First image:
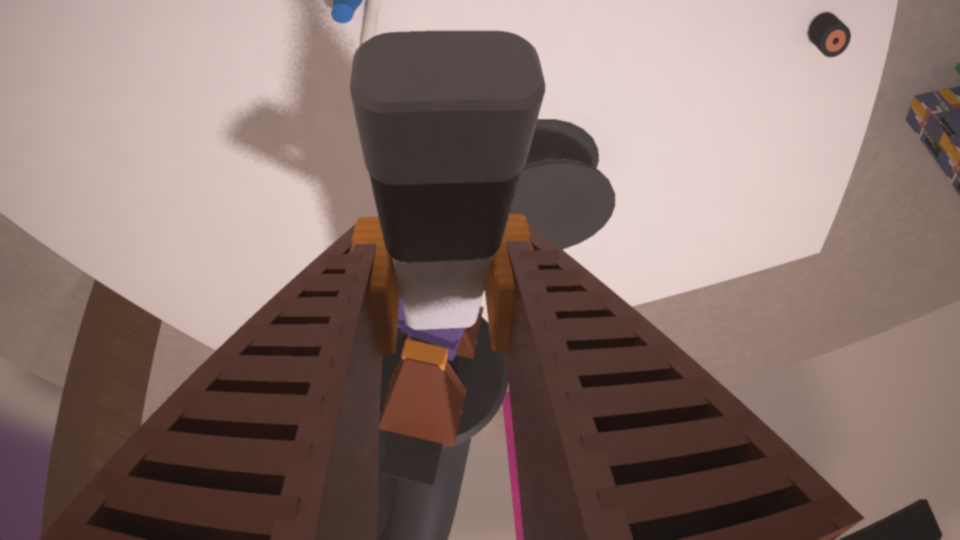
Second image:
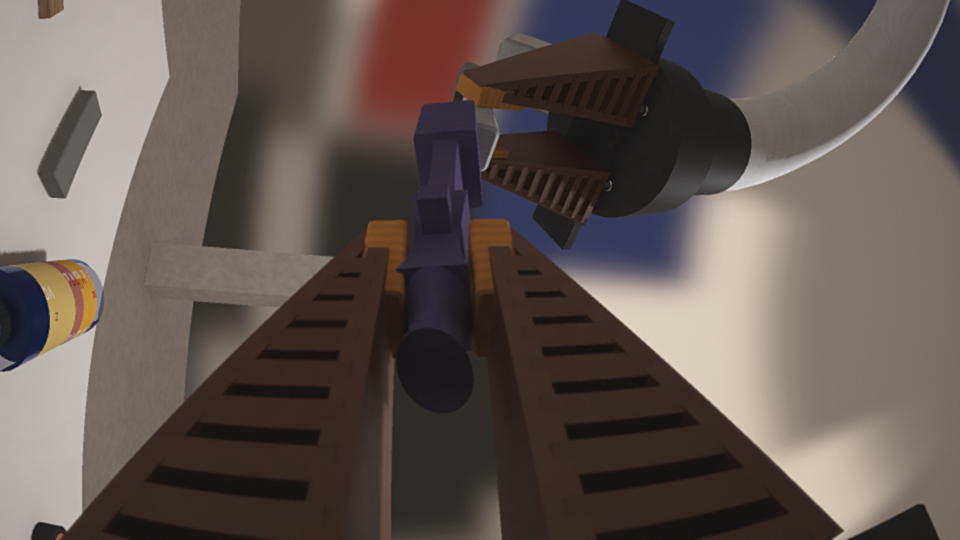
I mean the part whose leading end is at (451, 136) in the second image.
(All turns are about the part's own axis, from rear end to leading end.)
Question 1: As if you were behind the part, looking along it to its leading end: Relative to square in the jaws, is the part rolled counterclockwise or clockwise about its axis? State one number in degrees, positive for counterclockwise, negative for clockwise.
7
